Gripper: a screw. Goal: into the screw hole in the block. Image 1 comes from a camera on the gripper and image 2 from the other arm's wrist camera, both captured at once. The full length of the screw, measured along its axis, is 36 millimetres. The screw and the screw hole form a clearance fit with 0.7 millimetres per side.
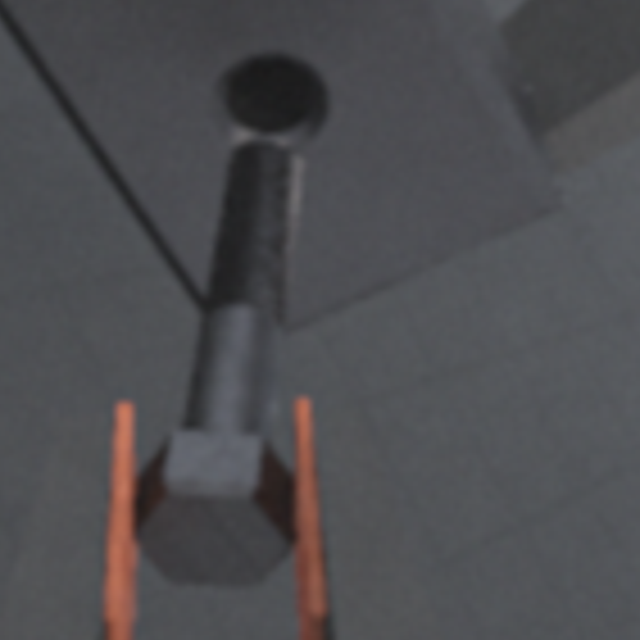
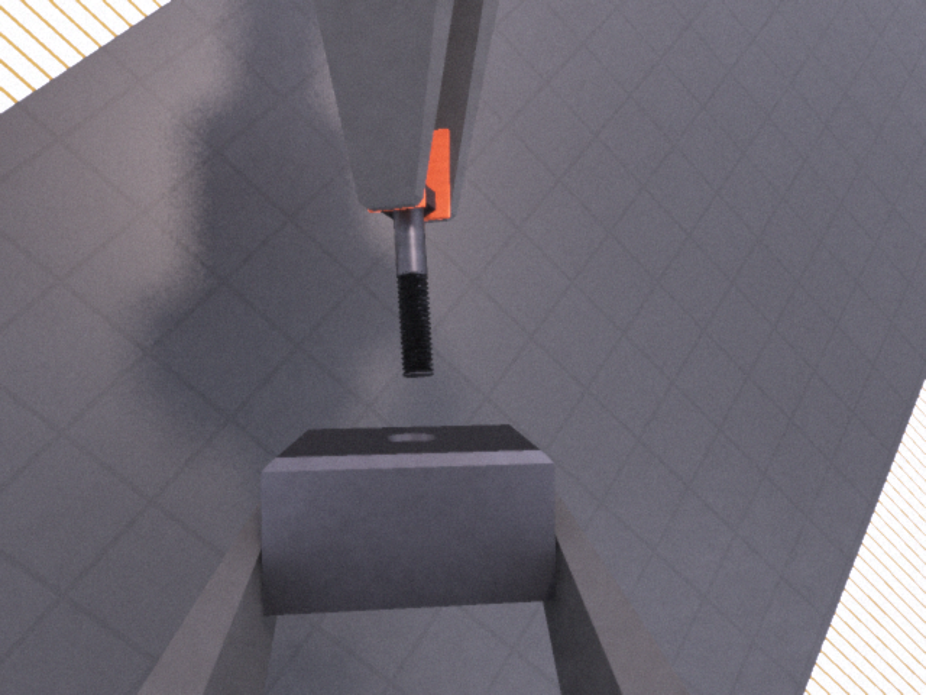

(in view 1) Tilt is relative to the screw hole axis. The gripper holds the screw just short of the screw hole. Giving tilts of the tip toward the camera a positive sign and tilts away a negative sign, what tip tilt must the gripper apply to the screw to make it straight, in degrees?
-6°
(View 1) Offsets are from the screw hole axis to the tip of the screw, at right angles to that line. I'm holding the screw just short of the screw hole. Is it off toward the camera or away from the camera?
It's off toward the camera.
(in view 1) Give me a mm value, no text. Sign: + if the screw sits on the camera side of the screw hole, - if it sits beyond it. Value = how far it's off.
1
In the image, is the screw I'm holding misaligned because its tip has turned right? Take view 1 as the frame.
Yes
